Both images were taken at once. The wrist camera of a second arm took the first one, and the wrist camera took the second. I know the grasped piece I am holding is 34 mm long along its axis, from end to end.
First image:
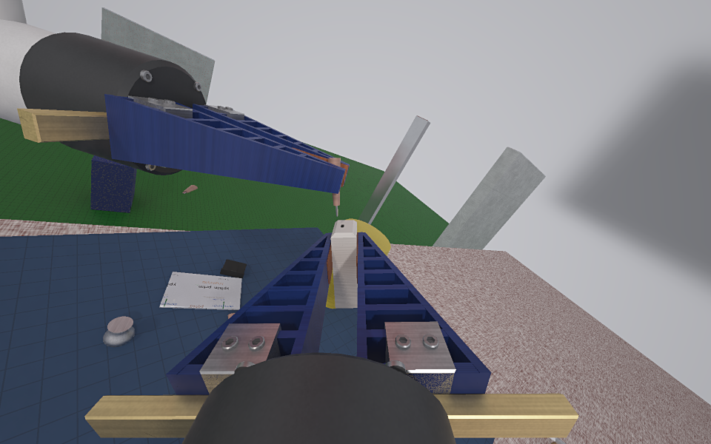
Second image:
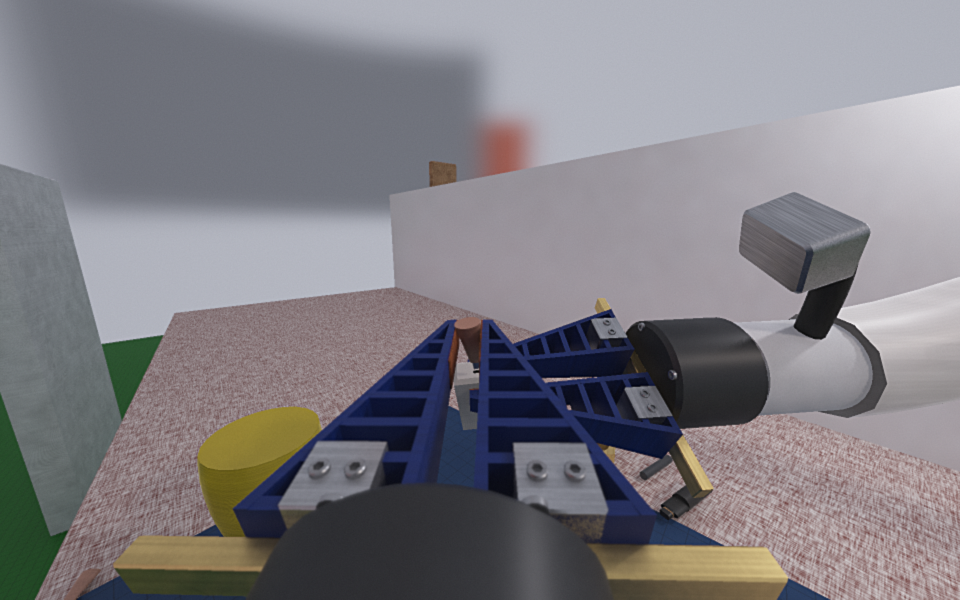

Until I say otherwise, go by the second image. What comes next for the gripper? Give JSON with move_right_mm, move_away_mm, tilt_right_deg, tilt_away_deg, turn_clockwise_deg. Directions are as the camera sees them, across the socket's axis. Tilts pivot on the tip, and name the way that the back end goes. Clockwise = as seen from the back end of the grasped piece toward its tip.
{"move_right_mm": -0.1, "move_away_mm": 2.9, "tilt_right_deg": 3, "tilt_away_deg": 0, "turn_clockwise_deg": 1}
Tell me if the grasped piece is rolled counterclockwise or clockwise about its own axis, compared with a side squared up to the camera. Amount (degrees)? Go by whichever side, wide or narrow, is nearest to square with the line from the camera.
Hard to tell from this view: probably between 18° clockwise and 18° counterclockwise. A closer look or another angle would help.
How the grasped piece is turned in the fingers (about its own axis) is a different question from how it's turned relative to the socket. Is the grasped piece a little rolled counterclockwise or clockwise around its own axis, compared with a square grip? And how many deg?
Can't tell exactly from this view: probably between 20° clockwise and 14° counterclockwise. A closer look or another angle would help.
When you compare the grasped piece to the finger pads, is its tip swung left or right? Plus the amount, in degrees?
6° right
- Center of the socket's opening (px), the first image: (342, 226)
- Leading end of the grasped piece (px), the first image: (337, 215)
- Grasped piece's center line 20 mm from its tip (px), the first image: (335, 182)
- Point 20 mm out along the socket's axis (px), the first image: (340, 194)
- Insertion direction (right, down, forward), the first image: [0.03, 0.94, 0.33]
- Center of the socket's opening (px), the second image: (477, 371)
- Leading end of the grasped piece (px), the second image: (477, 368)
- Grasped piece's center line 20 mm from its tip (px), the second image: (471, 342)
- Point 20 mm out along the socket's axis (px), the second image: (474, 347)
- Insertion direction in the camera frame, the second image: [0.07, 0.75, 0.66]
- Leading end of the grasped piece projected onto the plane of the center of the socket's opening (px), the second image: (478, 375)
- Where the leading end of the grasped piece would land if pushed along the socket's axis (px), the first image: (337, 226)
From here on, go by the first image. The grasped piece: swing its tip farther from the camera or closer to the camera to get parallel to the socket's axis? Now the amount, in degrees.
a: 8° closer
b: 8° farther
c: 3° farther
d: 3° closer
c
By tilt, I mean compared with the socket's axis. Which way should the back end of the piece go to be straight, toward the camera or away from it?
Toward the camera, by 3°.
